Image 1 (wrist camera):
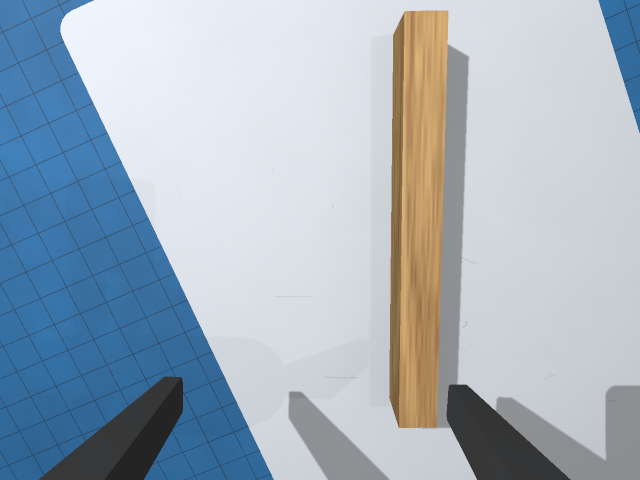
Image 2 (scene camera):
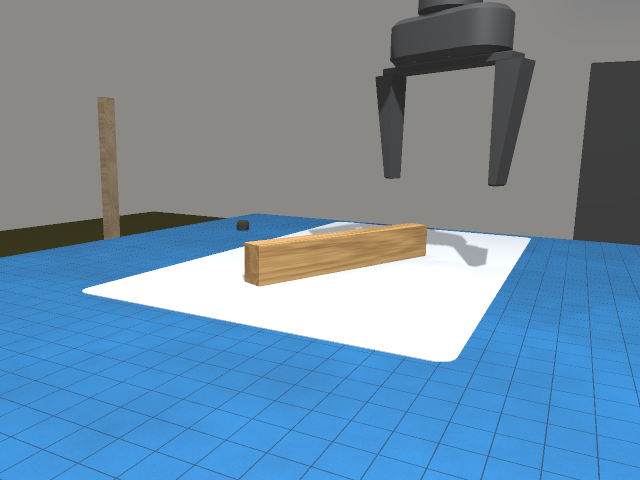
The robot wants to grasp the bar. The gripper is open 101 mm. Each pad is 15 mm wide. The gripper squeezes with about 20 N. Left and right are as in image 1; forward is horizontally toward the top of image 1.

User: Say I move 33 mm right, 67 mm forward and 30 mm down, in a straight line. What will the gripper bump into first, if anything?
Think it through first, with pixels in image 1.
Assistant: Path of the gripper's tip: (315, 397) to (392, 215)
Height above the table: 74 mm to 44 mm
Nothing is in the way.
Answer: Nothing

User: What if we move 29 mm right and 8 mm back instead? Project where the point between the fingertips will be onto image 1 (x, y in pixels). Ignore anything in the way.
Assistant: (390, 416)

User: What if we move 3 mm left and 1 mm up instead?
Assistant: (307, 397)

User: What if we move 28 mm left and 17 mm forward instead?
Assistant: (239, 353)

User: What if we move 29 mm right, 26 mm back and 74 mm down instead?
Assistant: (368, 374)
